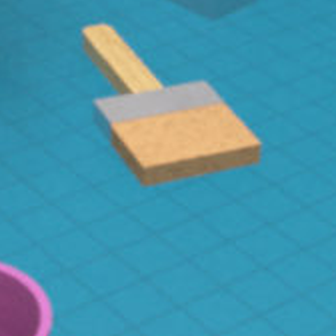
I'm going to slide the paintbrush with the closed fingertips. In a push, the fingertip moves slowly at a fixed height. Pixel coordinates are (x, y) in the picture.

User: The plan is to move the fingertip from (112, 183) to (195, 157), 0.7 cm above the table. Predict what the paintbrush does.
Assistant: It slides, and turns counterclockwise by about 20° (seen from above).

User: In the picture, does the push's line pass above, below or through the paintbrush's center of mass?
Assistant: Below it

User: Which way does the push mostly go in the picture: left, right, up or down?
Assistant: right
